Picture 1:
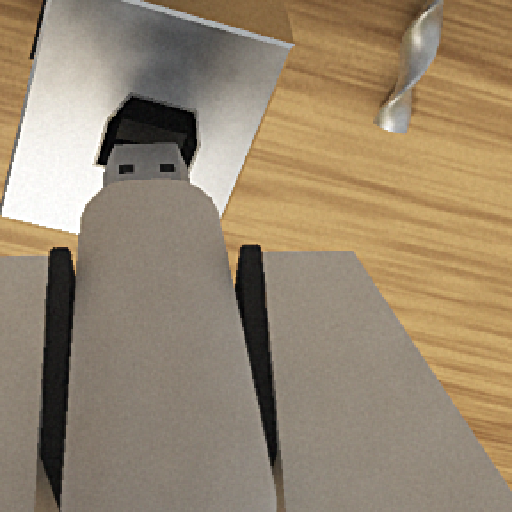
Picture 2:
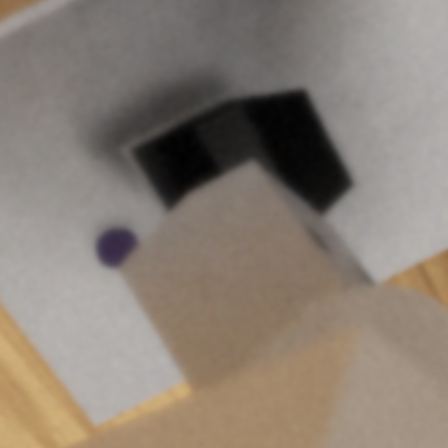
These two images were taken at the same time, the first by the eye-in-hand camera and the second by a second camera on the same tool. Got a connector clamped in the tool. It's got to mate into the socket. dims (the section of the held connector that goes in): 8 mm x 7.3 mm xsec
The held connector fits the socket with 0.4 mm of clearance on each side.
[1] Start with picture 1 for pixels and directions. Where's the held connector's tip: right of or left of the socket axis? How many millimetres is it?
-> Left, 0.4 mm
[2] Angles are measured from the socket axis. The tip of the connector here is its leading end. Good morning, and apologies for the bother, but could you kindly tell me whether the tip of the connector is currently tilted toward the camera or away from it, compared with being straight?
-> Away
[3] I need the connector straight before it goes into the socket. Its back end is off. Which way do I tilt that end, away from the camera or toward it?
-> Away from the camera.
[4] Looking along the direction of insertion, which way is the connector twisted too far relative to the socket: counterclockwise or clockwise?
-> counterclockwise
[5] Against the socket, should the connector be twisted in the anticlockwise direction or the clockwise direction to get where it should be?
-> clockwise
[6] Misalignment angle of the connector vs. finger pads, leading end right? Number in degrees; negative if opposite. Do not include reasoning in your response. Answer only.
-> -2
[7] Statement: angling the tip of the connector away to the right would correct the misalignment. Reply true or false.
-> true
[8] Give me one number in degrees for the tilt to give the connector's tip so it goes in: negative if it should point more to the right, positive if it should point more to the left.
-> -2°
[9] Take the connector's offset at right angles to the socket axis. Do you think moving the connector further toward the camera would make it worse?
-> No
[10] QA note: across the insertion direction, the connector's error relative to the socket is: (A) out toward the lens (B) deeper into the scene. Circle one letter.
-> B
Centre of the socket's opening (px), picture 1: (151, 140)
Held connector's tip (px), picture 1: (145, 179)
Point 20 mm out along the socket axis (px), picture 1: (148, 271)
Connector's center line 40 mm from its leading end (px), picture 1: (165, 472)
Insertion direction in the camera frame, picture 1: [0.00, -0.64, 0.77]
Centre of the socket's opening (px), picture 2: (250, 177)
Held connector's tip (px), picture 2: (233, 249)
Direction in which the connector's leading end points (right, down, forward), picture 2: [-0.44, -0.63, 0.63]
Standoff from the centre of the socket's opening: 3.7 mm
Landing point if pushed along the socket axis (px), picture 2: (212, 198)
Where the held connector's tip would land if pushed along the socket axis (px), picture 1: (146, 157)
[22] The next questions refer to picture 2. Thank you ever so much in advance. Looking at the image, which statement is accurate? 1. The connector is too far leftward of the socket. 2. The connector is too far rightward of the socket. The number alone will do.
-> 1
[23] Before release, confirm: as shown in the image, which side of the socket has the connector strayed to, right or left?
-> Left
